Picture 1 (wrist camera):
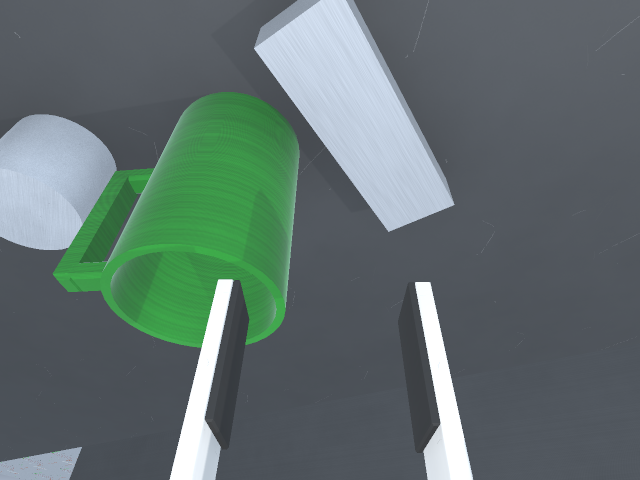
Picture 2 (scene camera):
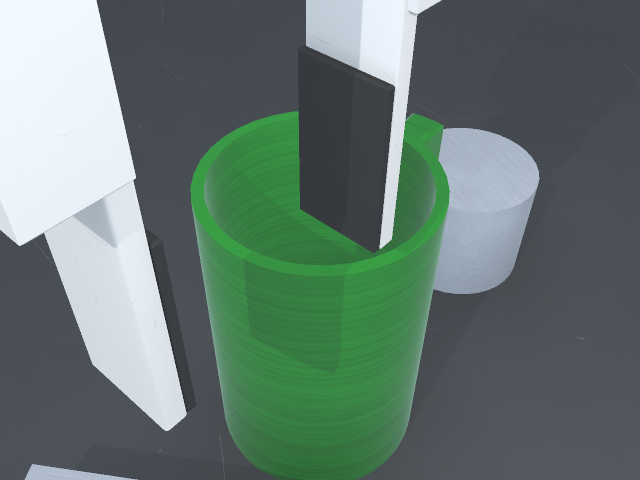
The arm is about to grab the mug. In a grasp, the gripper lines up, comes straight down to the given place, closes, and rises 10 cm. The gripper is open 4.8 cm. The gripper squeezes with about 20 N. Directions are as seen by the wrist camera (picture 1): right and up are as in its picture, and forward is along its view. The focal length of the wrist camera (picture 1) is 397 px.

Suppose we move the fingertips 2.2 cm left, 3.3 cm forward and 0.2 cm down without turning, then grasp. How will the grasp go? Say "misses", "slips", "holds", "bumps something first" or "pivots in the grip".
holds
